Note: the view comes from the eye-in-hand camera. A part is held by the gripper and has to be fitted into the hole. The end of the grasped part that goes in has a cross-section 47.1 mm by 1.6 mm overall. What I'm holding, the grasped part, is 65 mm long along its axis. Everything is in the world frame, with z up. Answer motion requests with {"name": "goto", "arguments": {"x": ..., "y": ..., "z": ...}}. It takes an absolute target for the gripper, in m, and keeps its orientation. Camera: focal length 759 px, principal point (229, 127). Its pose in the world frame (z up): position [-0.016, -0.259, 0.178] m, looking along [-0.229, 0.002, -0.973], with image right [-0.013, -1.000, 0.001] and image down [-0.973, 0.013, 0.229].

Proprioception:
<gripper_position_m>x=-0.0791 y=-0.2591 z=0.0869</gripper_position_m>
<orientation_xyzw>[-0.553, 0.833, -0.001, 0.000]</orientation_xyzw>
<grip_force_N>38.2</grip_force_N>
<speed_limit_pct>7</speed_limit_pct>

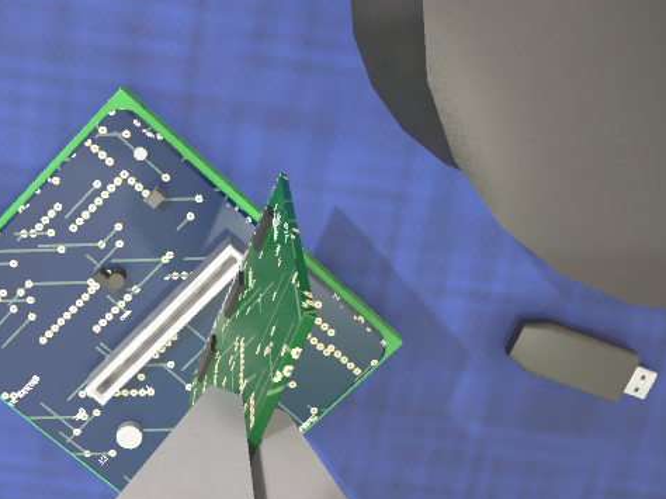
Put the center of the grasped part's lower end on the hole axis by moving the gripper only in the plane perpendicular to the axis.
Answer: {"name": "goto", "arguments": {"x": -0.1006, "y": -0.2418, "z": 0.0869}}

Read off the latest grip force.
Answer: 38.2 N

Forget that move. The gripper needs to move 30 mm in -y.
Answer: {"name": "goto", "arguments": {"x": -0.0791, "y": -0.2891, "z": 0.0869}}
